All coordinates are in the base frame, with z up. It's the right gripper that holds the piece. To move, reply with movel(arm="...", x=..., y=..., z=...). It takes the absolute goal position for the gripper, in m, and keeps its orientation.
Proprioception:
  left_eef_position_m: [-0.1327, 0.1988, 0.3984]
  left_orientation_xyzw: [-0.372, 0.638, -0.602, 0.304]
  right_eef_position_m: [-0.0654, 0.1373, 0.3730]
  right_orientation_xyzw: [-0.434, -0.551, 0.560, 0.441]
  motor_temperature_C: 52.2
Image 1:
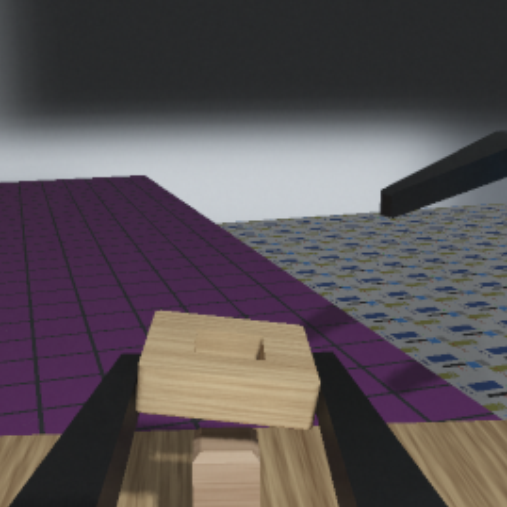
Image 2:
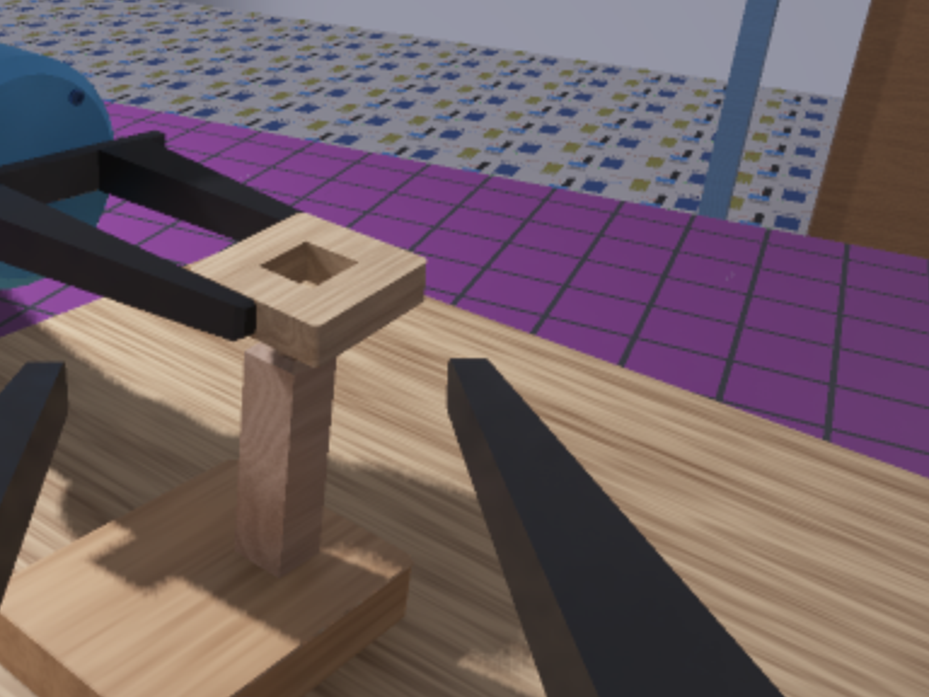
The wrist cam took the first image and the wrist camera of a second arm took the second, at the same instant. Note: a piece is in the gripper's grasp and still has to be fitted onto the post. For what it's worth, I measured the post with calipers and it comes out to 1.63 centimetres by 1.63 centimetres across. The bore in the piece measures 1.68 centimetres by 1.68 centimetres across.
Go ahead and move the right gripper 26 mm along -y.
movel(arm="right", x=-0.0654, y=0.1113, z=0.3730)
